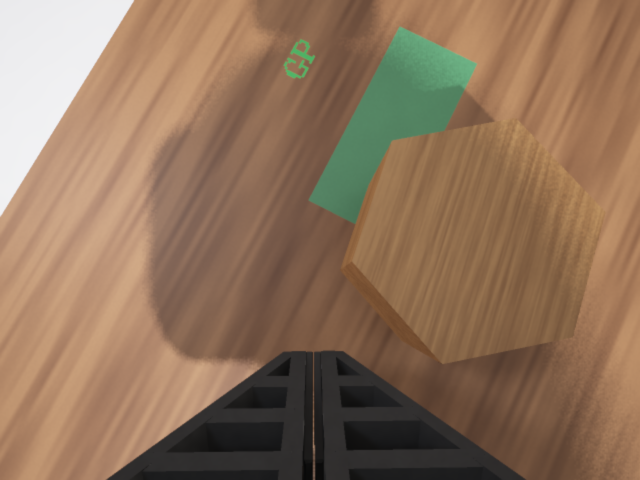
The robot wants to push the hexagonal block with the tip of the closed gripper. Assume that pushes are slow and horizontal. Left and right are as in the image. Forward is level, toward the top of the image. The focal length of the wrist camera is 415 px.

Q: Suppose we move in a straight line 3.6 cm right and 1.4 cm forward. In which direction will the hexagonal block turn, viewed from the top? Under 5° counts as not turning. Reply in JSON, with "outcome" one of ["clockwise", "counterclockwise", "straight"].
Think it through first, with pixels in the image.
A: The push goes from (313, 378) to (472, 314).
In the image, it goes mostly right.
The center of mass is at (450, 246). Projected to the push's height, it's at (466, 240).
The push's line passes below the center of mass.
Pushing right, below the center of mass, turns it counterclockwise.
Answer: {"outcome": "counterclockwise"}

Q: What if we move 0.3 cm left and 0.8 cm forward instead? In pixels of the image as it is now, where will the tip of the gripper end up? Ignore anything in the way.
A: (298, 342)
